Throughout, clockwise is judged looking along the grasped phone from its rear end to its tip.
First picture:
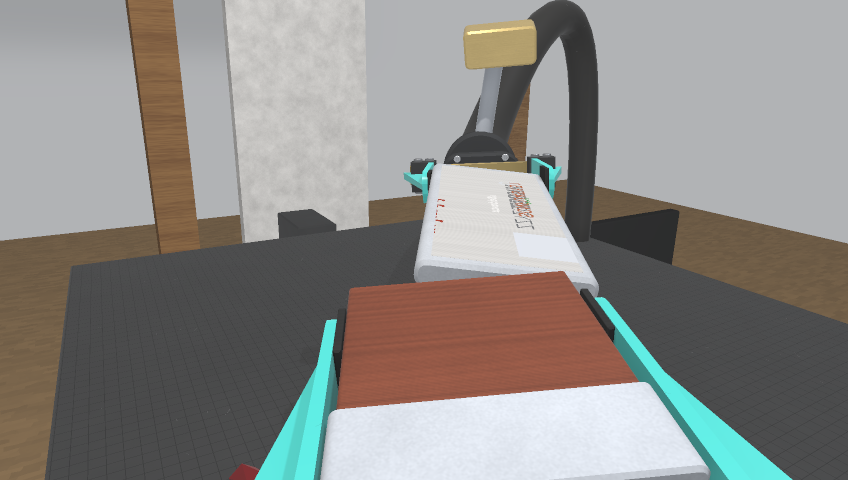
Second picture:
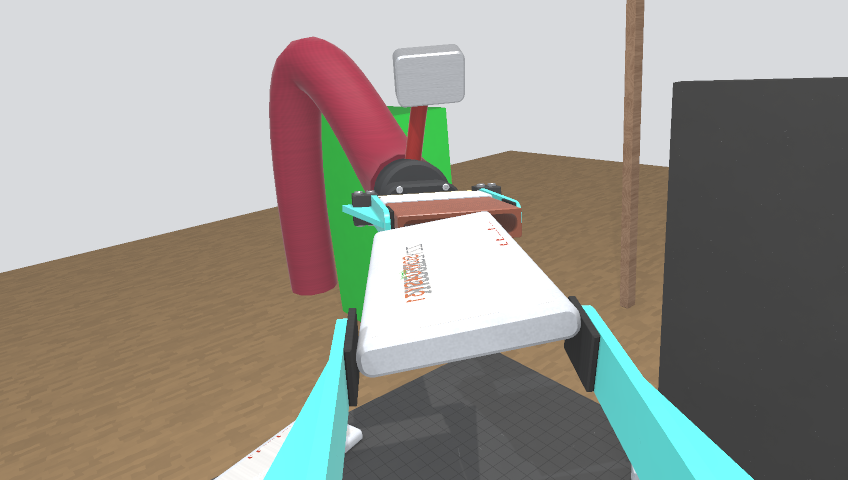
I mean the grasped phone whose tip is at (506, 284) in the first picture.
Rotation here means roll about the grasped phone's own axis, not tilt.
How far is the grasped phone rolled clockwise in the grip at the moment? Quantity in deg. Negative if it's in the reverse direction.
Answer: -9
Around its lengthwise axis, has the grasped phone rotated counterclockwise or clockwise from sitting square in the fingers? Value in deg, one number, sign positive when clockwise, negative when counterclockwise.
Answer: -9
